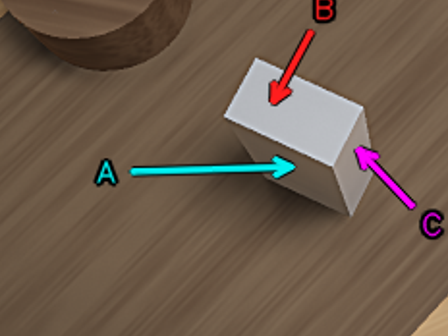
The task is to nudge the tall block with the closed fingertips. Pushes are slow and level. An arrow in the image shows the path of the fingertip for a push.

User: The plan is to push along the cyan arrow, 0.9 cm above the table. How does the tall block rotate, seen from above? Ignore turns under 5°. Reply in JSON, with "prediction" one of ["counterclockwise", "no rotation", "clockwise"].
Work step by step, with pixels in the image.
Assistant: The push goes from [133, 171] to [291, 166].
In the image, it goes mostly right.
The center of mass is at [308, 146]. Projected to the push's height, it's at [317, 166].
The push's line passes through the center of mass.
Pushing right, through the center of mass, slides it with almost no turn.
Answer: {"prediction": "no rotation"}
